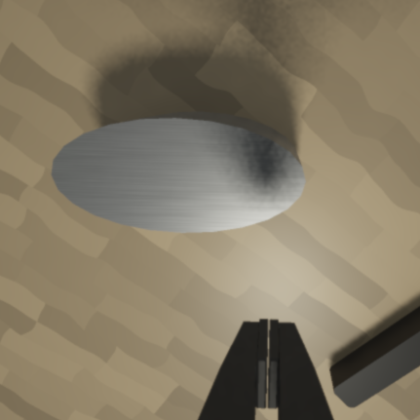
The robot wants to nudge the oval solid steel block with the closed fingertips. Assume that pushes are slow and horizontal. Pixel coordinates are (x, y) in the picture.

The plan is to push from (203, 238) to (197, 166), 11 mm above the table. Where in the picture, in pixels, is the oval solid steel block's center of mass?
(192, 166)

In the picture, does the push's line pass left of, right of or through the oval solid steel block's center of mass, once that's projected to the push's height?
Through it

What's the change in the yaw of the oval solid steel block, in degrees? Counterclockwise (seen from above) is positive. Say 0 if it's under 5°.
0
